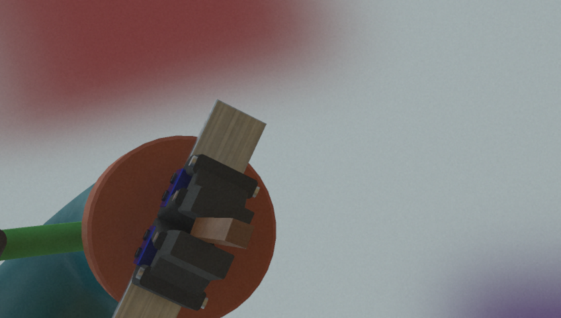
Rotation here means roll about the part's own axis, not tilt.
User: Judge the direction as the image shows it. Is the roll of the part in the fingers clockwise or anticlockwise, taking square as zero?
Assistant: Anticlockwise

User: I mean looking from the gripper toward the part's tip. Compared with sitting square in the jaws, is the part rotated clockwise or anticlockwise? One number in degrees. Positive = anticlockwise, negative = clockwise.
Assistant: -4.8
